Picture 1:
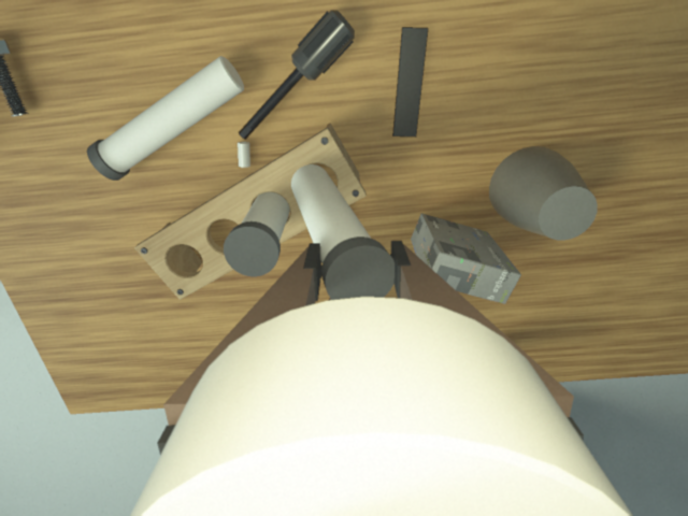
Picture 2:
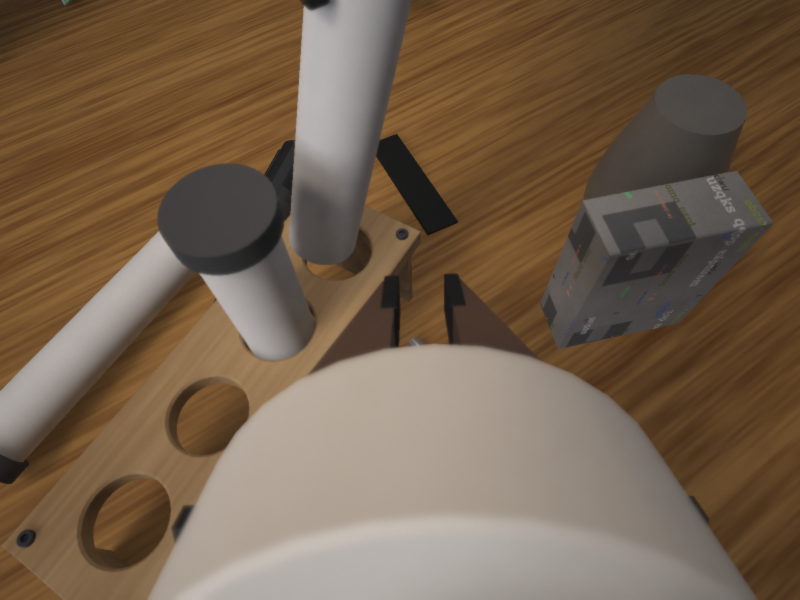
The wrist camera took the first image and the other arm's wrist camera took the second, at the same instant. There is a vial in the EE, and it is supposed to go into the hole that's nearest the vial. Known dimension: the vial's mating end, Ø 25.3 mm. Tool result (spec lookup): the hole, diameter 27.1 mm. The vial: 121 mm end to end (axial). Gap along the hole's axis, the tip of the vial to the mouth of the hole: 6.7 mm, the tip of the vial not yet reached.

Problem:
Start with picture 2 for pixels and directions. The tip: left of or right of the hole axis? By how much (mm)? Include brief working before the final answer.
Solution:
Tip at (322, 240), hole at (337, 249)
Gap along the axis ≈ 6.7 mm
Pushed straight in, it lands at (325, 249)
Its miss has a component of 11.8 px left
Scale that way ≈ 2.55 px/mm
Offset = 11.8 / 2.55 = 4.6 mm
Answer: 4.6 mm left

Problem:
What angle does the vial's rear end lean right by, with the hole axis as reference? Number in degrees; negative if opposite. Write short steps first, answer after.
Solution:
Tip at (322, 240)
50 mm back along its center line: (337, 137)
If it were straight, that would be at (296, 142)
The difference has a component of 41.3 px right
At about 3.3 px/mm, that's 41.3 / 3.3 = 12.5 mm
Its rear end leans asin(12.5 / 50) = 14° that way, so its tip points left
Answer: 14

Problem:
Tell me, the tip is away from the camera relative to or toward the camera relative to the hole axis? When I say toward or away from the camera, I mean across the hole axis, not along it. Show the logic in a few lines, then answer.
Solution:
Picture 2: tip at (322, 240), hole at (337, 249)
Picture 1: tip at (310, 183), hole at (317, 183)
Let g be the gap along the axis, d the offset away from picture 2's camera, and s the offset to the right in picture 2
s ≈ -4.6 mm
In picture 2 it looks 4.9 mm out along the axis: 0.58 g + 0.81 d + 0.02 s = 4.9
In picture 1 it looks 0.5 mm out along the axis: 0.28 g - 0.96 d + 0.01 s = 0.5
Solving: g = 6.7 mm, d = 1.4 mm
Answer: away
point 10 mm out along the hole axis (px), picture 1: (316, 188)
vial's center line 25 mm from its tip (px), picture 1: (317, 196)
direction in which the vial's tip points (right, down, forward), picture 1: [-0.23, -0.48, 0.85]
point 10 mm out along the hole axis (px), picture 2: (333, 234)
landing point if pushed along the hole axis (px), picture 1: (311, 180)
